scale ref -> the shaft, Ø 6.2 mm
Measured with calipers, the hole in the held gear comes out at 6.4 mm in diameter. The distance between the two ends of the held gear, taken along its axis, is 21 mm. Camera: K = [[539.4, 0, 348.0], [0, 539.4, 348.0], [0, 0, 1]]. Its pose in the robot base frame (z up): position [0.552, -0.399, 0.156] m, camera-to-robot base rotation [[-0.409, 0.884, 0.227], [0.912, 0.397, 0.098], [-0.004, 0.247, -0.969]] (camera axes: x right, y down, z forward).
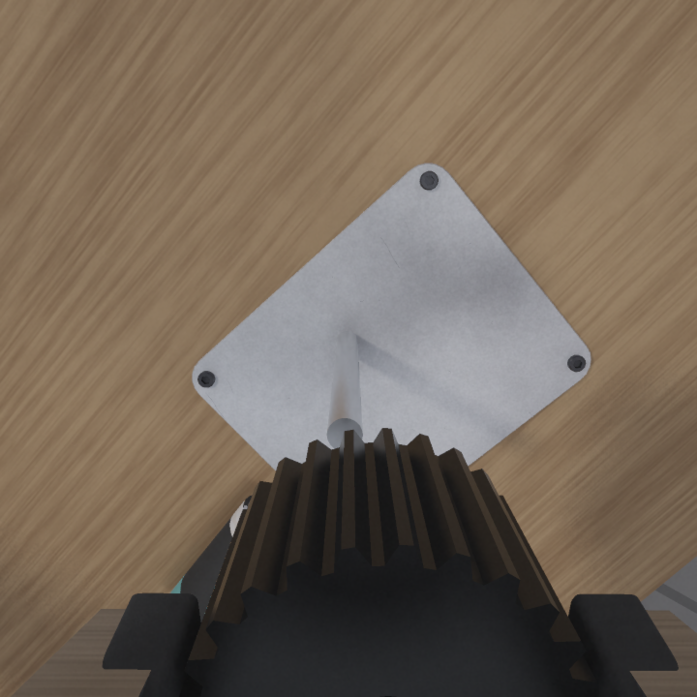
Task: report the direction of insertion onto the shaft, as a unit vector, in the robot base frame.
[0.00, 0.00, -1.00]
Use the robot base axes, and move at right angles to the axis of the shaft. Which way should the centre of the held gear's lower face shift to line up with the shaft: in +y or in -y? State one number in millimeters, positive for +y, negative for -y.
-3.9
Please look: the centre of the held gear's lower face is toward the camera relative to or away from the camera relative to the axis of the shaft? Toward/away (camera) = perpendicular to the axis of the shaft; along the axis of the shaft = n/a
Away
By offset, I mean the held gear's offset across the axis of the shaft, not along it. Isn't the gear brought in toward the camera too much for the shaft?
No
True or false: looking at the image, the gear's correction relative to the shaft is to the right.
False
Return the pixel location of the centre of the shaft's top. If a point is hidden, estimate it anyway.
(344, 435)
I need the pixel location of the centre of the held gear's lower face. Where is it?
(375, 560)
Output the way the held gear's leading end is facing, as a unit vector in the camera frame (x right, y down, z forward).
[0.00, -0.25, 0.97]
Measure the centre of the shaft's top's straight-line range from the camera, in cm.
9.3 cm
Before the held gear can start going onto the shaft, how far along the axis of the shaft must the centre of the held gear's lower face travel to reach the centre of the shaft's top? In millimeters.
32.5 mm
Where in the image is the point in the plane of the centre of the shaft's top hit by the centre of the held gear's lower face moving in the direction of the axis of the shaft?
(367, 440)
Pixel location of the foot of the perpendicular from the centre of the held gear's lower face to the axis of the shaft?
(341, 551)
